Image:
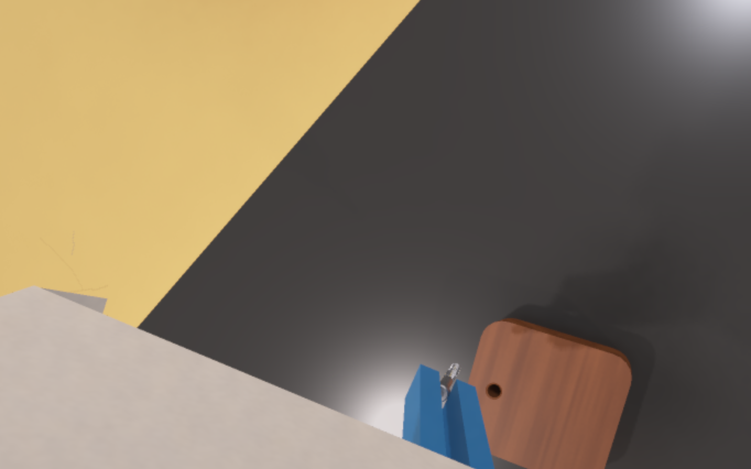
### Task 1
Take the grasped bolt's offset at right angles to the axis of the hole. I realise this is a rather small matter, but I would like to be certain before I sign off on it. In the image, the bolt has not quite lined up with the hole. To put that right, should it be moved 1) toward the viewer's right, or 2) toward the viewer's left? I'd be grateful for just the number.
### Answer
1
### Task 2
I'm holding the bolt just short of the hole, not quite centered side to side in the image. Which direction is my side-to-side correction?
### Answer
Rightward.
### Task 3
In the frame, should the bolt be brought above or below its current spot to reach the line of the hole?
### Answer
Below
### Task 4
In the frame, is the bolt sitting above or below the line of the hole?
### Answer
Above
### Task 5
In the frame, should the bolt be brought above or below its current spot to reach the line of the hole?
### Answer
Below
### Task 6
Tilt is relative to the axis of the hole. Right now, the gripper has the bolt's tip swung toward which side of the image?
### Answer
Left
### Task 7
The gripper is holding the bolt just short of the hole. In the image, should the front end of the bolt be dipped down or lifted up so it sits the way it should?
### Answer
down
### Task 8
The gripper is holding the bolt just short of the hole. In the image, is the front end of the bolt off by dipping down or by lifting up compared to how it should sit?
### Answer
up
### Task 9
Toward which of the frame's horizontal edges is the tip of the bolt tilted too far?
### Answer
Toward the top edge
